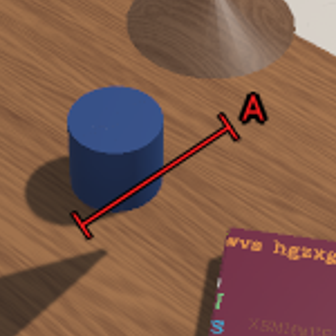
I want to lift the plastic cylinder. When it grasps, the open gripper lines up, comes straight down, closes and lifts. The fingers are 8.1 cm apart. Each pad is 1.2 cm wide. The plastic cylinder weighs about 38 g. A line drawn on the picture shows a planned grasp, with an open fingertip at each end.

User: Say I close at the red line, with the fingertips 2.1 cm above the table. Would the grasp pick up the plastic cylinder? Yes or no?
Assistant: No
